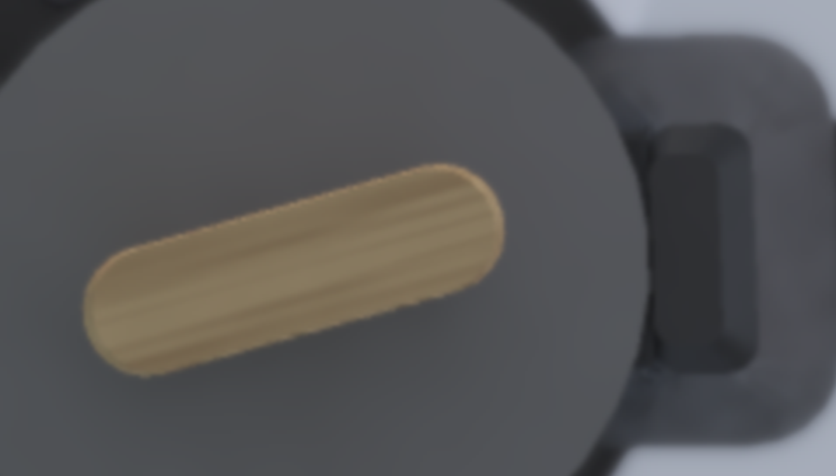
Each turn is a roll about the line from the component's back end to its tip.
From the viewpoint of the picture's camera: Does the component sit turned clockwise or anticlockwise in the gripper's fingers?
Anticlockwise
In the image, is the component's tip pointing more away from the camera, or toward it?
Toward
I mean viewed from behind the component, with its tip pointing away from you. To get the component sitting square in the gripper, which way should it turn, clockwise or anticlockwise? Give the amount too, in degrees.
15° anticlockwise
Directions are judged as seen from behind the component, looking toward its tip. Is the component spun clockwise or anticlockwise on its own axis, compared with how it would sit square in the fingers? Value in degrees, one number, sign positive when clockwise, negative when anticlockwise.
15
